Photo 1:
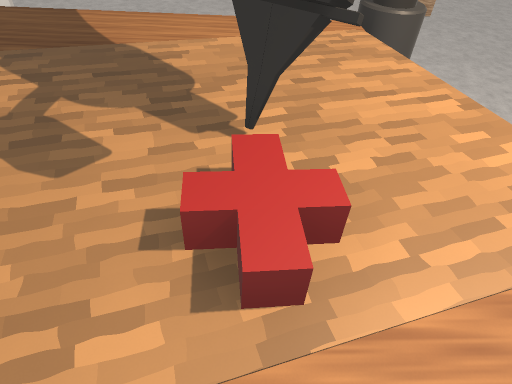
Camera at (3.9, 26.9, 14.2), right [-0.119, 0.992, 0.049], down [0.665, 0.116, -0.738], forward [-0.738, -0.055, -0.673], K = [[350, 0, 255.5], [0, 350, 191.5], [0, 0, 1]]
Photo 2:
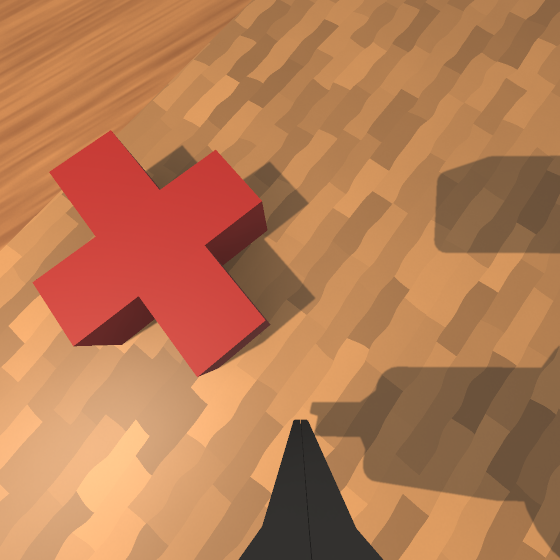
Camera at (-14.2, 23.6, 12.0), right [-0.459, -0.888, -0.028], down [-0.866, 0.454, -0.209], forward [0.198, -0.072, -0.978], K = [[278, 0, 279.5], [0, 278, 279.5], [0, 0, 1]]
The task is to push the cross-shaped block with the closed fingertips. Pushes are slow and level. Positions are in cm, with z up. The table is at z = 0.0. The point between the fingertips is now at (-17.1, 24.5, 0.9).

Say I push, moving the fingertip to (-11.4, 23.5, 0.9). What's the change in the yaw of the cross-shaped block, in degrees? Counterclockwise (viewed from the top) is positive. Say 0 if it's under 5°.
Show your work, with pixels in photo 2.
The push goes from (300, 423) to (257, 275).
In photo 2, it goes mostly up.
The center of mass is at (166, 252). Projected to the push's height, it's at (170, 255).
The push's line passes right of the center of mass.
Pushing up, right of the center of mass, turns it counterclockwise.
Answer: 15

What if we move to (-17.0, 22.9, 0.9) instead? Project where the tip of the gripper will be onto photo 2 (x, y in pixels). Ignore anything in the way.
(339, 397)
